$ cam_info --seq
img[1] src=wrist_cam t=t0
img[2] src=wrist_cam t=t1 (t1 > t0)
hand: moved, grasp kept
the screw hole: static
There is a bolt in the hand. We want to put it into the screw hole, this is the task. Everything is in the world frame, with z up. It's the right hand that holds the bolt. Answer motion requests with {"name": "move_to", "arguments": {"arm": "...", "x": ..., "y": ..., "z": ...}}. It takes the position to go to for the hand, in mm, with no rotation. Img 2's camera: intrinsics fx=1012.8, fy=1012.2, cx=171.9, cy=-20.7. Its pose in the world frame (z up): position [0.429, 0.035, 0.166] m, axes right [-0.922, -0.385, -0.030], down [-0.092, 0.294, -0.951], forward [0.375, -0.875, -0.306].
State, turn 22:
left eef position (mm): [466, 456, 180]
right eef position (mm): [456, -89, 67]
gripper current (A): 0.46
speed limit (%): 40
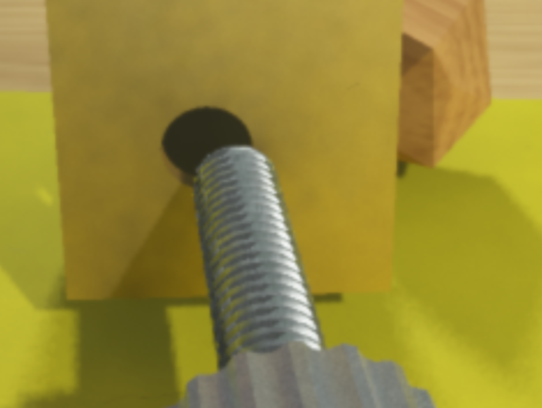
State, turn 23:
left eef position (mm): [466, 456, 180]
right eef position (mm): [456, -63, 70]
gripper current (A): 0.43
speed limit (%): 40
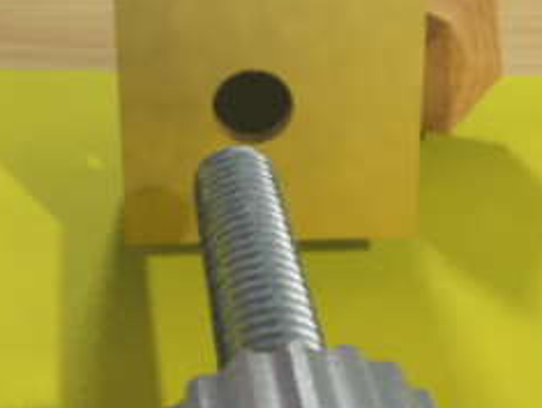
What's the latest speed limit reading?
40%

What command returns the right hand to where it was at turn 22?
{"name": "move_to", "arguments": {"arm": "right", "x": 456, "y": -89, "z": 67}}

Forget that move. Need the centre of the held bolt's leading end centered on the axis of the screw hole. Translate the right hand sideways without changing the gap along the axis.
{"name": "move_to", "arguments": {"arm": "right", "x": 451, "y": -65, "z": 73}}
